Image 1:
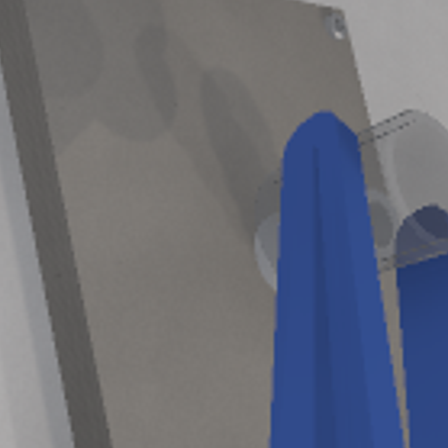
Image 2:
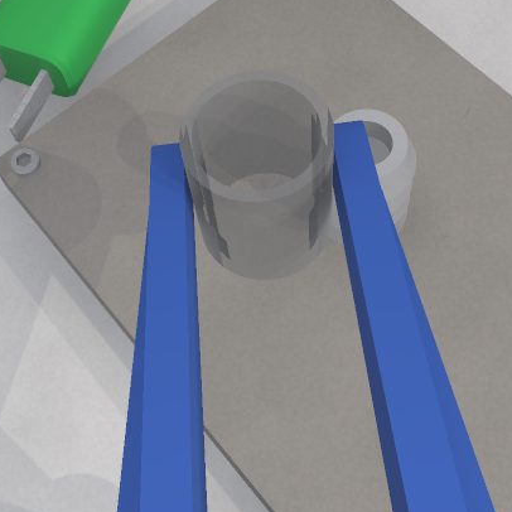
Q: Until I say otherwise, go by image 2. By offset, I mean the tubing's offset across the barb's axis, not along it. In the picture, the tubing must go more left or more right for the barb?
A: More right
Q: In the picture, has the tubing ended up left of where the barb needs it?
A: Yes
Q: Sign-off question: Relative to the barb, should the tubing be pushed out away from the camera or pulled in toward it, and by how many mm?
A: Out away from the camera, 15.2 mm
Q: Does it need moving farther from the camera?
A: Yes.
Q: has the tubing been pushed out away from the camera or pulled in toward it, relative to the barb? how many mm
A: pulled in toward the camera, 15.2 mm
